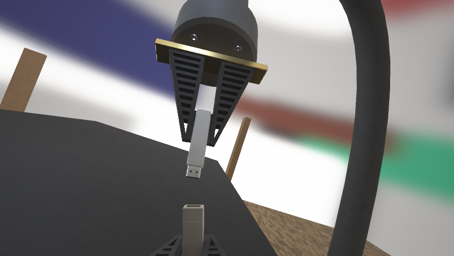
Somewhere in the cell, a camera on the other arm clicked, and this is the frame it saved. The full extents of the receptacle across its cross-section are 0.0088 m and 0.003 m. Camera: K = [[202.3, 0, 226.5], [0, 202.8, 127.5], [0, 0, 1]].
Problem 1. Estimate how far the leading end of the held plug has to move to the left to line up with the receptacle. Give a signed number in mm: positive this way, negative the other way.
-0.7

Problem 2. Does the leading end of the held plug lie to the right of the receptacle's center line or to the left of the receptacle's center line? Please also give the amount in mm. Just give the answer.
Left, 0.7 mm

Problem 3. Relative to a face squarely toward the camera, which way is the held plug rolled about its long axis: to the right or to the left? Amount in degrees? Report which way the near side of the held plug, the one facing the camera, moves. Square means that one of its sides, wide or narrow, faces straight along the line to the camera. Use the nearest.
Unclear from this view: somewhere between 23 degrees left and 11 degrees right. I'd look again from closer, or from another side.

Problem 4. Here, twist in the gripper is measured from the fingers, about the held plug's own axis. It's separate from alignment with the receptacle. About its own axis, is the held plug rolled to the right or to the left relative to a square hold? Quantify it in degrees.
Hard to tell from this view: probably between 22 degrees left and 12 degrees right. A closer look or another angle would help.

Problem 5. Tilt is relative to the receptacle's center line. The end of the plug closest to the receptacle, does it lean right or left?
It leans left.

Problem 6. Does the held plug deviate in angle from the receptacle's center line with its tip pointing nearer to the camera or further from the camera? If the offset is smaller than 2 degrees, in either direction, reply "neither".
Nearer

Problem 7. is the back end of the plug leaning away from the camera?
yes

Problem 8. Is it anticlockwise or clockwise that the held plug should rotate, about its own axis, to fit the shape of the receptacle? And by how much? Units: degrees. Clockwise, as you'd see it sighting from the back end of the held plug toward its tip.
Hard to tell from this view: probably between 24 degrees clockwise and 9 degrees anticlockwise. A closer look or another angle would help.

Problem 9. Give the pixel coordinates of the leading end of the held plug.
[192, 177]

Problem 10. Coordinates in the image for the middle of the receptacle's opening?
[193, 206]

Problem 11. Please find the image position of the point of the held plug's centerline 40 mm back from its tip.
[202, 119]

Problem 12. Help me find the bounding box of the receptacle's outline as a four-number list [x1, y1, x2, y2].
[186, 205, 200, 206]

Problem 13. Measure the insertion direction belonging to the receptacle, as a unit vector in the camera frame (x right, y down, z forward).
[0.00, 1.00, -0.07]

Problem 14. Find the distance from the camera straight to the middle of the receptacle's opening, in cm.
13.3 cm

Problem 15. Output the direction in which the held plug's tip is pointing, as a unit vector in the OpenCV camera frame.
[-0.09, 0.88, -0.47]

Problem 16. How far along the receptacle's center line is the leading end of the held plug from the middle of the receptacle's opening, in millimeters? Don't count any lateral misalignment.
17.5 mm

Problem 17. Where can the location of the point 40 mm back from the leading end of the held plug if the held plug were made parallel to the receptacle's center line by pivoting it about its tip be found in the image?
[193, 111]

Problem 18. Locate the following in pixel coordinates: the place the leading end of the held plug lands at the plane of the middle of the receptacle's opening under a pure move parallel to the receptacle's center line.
[192, 207]
